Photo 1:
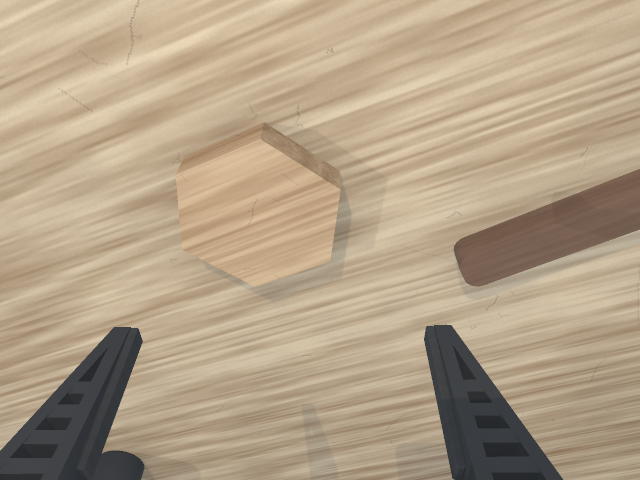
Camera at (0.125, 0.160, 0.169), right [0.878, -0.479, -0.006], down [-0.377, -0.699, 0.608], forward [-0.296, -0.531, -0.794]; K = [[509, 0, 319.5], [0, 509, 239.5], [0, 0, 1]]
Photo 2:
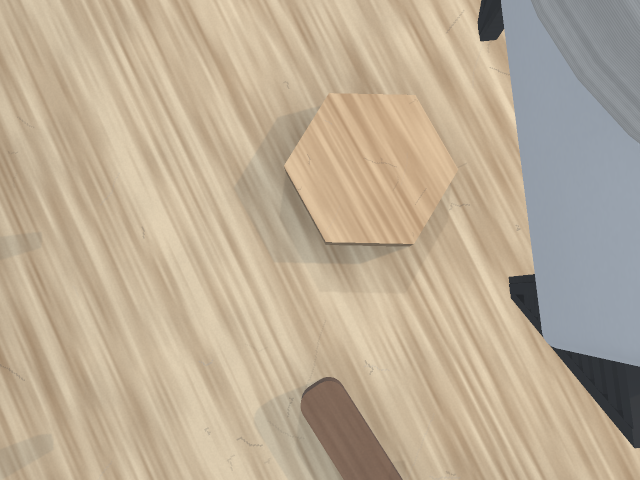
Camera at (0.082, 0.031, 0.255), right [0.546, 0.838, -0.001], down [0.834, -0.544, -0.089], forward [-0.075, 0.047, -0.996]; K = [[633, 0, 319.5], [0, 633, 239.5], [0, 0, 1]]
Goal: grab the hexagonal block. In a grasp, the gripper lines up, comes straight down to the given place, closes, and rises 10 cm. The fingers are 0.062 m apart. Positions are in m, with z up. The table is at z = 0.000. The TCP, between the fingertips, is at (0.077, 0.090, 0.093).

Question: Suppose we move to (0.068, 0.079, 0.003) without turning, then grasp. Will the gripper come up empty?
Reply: Yes.

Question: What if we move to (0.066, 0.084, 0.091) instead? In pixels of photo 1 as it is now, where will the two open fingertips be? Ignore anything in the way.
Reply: (126, 359) and (390, 357)

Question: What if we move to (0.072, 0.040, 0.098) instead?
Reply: (246, 466) and (480, 465)

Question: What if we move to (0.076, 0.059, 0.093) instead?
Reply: (219, 408) and (465, 407)

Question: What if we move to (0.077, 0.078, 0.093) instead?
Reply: (177, 366) and (444, 364)
